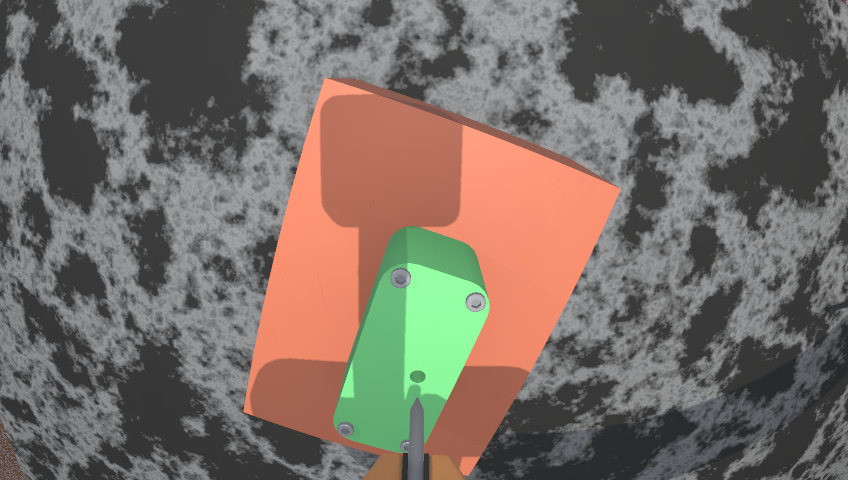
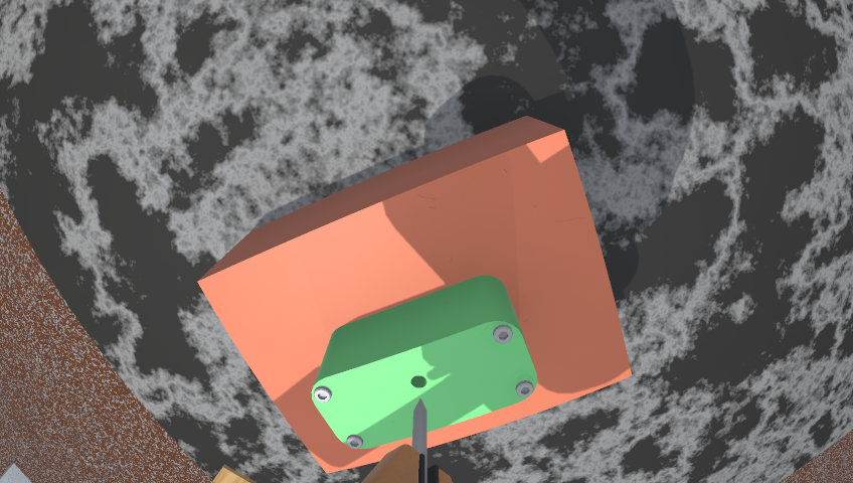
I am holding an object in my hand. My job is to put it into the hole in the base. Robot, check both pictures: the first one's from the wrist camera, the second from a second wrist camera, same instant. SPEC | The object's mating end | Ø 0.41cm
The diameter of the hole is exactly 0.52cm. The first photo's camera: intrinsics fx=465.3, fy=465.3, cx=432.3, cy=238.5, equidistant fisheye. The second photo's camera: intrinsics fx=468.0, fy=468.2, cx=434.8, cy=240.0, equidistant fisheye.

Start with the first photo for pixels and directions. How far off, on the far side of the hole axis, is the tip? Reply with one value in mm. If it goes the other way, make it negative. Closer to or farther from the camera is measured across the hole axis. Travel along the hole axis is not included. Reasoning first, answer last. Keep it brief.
The first photo: tip at (417, 398), hole at (417, 376)
The second photo: tip at (420, 399), hole at (418, 381)
Let g be the gap along the axis, d the offset away from the first photo's camera, and s the offset to the right in the first photo
s ≈ 0.1 mm
In the first photo it looks 6.8 mm out along the axis: 0.59 g + 0.81 d = 6.8
In the second photo it looks 5.5 mm out along the axis: 0.6 g - 0.54 d - 0.59 s = 5.5
Solving: g = 10.2 mm, d = 1.0 mm
Answer: 1.0
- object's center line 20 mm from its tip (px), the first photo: (416, 442)
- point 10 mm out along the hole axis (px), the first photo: (417, 395)
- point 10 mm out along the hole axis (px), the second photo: (418, 400)
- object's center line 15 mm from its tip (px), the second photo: (419, 431)
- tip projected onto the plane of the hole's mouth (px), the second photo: (421, 380)
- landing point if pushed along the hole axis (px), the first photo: (417, 379)
